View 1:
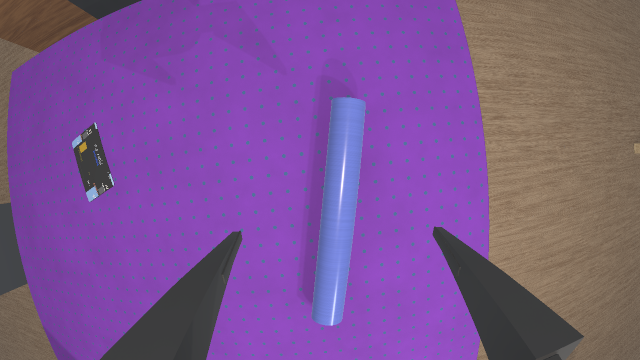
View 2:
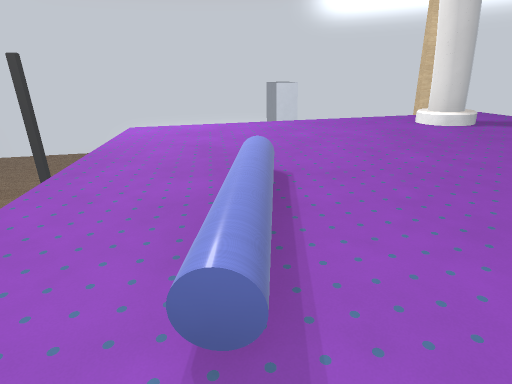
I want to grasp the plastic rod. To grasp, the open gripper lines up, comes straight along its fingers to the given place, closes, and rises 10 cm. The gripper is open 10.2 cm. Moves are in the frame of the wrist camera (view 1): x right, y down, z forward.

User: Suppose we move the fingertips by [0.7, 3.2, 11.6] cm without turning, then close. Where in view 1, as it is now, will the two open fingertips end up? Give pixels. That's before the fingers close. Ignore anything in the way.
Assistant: [283, 244] and [391, 241]

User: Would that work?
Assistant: Yes.
